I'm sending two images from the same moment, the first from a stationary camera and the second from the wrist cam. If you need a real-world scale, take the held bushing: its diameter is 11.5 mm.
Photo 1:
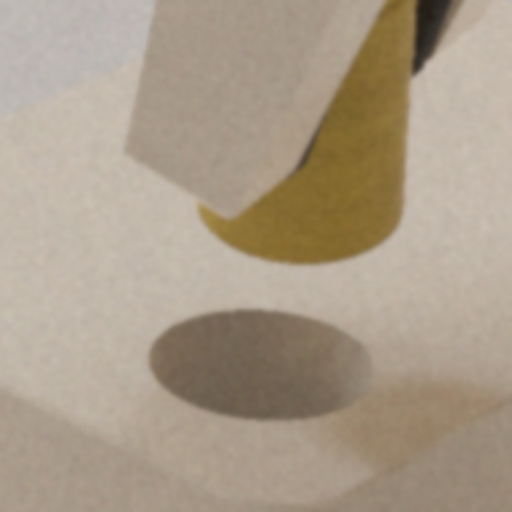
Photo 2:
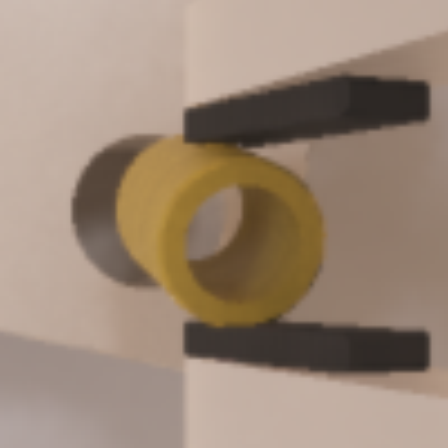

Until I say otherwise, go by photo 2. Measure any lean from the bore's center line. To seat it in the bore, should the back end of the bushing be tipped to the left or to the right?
left
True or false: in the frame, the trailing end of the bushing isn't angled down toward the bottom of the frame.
False
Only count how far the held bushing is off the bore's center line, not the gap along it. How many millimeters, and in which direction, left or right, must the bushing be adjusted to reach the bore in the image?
1.7 mm, left
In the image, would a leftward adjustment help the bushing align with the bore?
Yes
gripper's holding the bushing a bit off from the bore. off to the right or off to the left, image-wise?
to the right
